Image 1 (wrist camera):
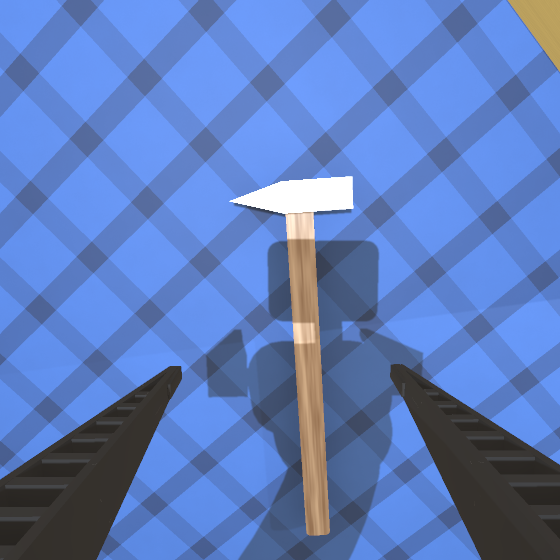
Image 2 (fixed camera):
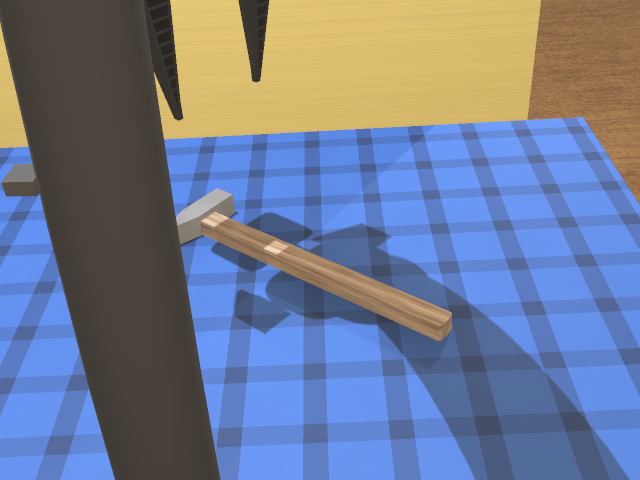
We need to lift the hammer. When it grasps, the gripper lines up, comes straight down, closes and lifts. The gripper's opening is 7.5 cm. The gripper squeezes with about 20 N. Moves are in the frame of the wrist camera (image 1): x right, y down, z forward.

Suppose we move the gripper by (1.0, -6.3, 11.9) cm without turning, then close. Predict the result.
The fingers miss it, and close on air.

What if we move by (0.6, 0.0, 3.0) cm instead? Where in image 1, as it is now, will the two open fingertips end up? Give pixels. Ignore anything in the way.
(212, 356) and (385, 355)

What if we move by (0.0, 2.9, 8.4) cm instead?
(217, 390) and (350, 389)
